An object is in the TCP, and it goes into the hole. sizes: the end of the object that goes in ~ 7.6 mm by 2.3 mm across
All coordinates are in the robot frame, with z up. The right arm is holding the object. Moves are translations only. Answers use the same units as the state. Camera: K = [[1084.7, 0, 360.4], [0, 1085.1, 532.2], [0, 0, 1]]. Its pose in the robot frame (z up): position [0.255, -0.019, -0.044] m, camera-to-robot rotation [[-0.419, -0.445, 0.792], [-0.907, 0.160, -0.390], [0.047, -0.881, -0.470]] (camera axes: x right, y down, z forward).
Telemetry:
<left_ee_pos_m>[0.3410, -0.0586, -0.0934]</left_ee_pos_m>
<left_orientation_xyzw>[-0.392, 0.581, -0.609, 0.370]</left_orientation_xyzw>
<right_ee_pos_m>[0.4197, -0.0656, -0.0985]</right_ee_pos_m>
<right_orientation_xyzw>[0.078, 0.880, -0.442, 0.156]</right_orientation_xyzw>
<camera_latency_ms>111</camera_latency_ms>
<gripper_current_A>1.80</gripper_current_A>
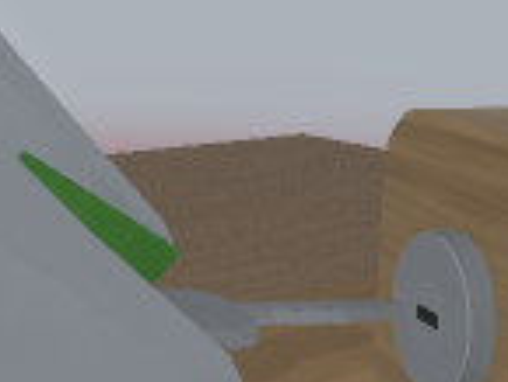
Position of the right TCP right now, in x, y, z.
[0.4197, -0.0656, -0.0985]
